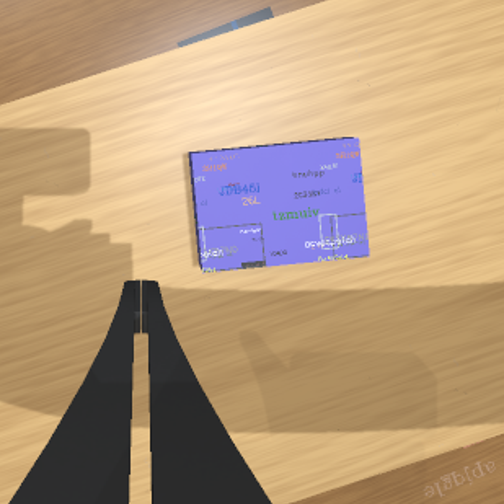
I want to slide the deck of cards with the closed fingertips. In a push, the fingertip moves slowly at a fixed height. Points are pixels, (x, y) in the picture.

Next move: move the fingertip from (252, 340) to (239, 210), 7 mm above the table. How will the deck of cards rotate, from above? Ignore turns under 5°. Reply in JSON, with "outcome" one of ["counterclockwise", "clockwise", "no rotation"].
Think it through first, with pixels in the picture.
In the picture, it goes mostly up.
The center of mass is at (276, 202).
The push's line passes left of the center of mass.
Pushing up, left of the center of mass, turns it clockwise.
Answer: {"outcome": "clockwise"}
